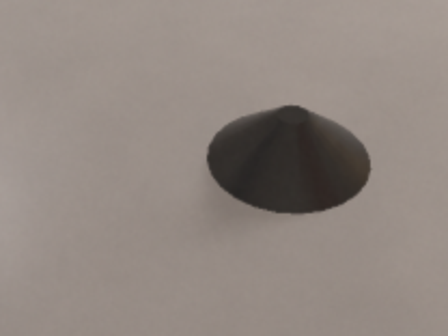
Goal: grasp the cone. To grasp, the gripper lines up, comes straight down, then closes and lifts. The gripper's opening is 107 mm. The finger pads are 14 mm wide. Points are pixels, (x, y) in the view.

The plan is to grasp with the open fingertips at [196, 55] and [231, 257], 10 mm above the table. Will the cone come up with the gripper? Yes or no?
No
